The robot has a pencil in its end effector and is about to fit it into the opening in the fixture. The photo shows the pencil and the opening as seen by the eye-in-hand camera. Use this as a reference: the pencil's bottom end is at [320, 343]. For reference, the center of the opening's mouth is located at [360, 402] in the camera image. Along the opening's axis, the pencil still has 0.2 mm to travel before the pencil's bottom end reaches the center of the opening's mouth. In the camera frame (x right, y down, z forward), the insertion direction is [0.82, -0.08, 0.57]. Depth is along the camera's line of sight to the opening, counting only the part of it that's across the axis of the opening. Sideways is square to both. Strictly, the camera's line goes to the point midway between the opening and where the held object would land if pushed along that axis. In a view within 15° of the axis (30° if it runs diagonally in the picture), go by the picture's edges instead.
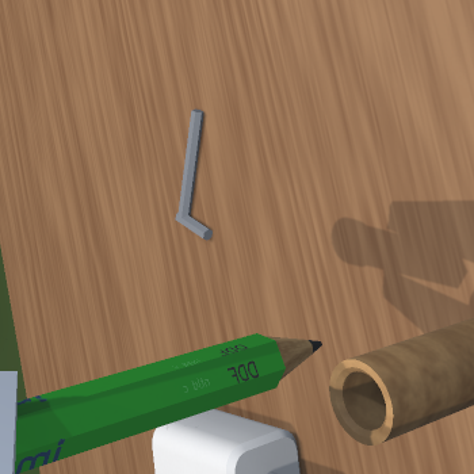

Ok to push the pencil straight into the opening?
No. Move the pencil 10.3 mm down in the image and 3.9 mm closer to the camera. Then slide it straight in.
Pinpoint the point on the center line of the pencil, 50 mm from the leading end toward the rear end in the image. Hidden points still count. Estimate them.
[48, 427]
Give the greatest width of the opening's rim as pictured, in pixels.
62 px
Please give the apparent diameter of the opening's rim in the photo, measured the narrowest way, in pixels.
39 px
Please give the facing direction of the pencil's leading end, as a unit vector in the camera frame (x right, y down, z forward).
[0.82, -0.08, 0.56]
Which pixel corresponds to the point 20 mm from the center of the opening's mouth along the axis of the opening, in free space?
[263, 437]
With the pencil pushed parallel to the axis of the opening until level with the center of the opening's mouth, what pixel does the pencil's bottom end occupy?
[320, 343]
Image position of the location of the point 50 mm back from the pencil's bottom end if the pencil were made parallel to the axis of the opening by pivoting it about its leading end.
[49, 427]
